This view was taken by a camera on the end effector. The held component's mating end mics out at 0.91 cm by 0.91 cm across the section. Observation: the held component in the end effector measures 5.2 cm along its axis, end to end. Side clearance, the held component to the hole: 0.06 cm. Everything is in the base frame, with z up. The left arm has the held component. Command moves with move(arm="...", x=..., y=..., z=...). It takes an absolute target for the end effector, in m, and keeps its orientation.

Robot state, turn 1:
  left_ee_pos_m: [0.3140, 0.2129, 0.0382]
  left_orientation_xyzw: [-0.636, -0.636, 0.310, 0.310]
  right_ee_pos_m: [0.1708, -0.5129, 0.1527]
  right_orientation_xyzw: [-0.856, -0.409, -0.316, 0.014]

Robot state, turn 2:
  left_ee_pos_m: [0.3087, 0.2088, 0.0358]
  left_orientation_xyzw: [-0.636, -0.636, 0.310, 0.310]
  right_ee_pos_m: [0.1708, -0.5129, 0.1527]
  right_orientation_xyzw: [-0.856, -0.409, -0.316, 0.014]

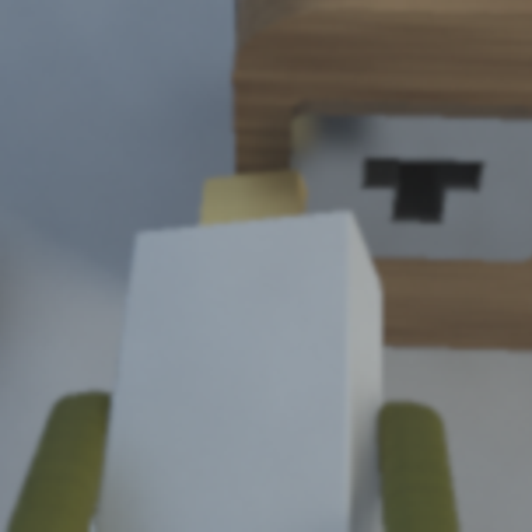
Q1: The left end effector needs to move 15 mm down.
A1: move(arm="left", x=0.3087, y=0.2088, z=0.0208)
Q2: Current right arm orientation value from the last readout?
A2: [-0.856, -0.409, -0.316, 0.014]
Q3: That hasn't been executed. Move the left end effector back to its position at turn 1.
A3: move(arm="left", x=0.3140, y=0.2129, z=0.0382)
